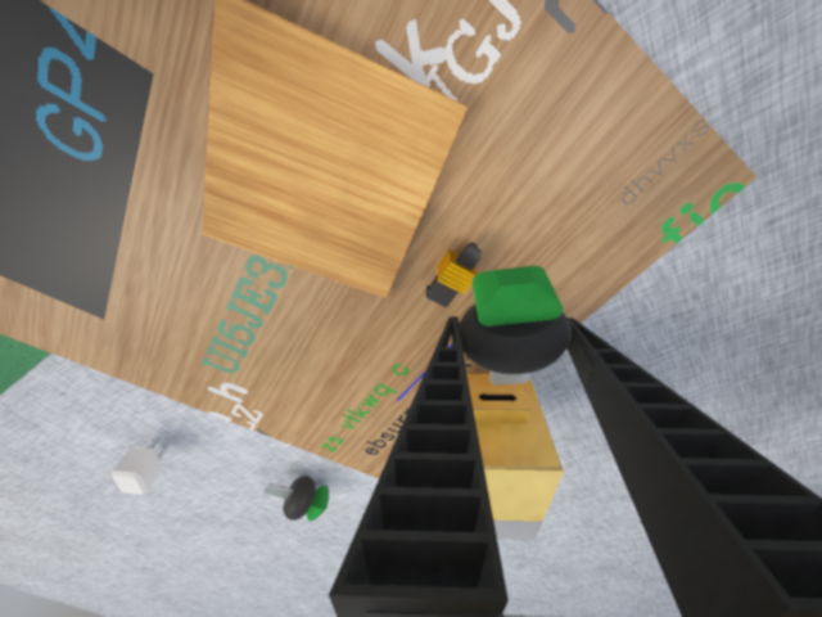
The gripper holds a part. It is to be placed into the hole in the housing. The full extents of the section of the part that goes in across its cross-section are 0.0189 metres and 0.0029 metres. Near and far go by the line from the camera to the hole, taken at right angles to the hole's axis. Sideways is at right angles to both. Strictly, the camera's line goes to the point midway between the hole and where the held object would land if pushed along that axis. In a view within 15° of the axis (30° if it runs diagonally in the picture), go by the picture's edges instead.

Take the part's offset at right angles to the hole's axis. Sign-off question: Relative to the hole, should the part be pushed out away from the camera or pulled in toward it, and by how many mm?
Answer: Out away from the camera, 15 mm
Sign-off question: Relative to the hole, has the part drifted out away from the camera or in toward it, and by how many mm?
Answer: In toward the camera, 15 mm
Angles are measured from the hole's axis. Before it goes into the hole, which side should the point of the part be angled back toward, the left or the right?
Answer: It should be angled back toward the left.
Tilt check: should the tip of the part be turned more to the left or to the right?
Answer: left
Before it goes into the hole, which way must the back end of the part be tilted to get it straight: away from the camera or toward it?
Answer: The back end must be tilted 9.2° away from the camera.
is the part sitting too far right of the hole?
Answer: yes
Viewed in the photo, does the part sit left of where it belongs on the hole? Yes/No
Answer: No
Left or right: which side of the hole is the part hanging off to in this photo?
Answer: right
